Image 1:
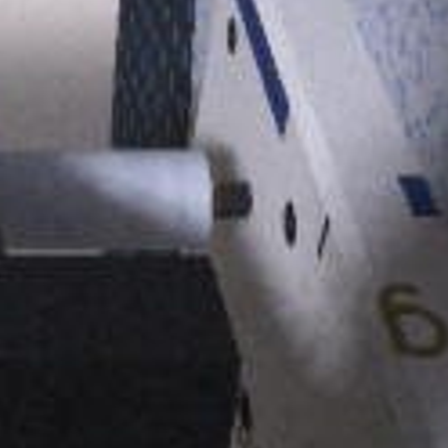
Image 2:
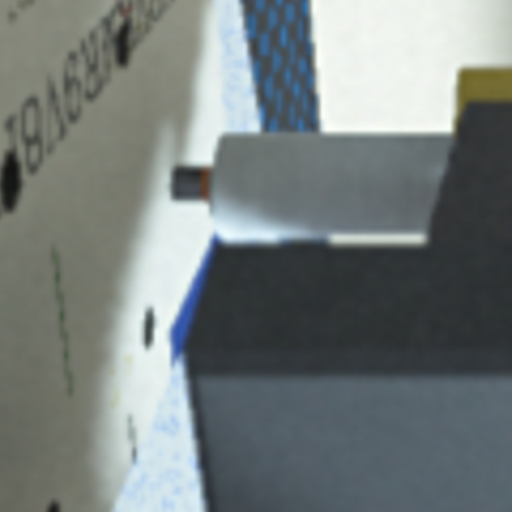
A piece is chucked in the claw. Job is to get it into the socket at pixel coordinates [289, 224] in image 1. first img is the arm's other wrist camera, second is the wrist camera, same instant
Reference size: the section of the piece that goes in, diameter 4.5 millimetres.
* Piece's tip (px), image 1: (247, 199)
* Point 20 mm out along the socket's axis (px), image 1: (106, 224)
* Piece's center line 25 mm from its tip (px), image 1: (44, 199)
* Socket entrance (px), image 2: (149, 327)
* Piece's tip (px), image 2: (174, 184)
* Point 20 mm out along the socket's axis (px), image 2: (329, 328)
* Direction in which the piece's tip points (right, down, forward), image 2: [-1.00, 0.00, 0.01]
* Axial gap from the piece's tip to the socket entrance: 0.2 mm
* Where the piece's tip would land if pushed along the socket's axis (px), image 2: (172, 184)
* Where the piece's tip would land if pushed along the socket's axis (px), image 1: (249, 199)
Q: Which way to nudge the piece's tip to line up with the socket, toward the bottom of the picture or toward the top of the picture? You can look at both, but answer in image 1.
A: Down
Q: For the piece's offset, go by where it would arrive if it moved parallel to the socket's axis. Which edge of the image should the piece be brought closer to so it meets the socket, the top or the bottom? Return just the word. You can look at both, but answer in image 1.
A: bottom
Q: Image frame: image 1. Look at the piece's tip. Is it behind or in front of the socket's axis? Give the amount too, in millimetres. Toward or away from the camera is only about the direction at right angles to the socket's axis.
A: Behind, 17.8 mm
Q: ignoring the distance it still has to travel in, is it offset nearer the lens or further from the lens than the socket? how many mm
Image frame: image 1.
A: further from the lens, 17.8 mm
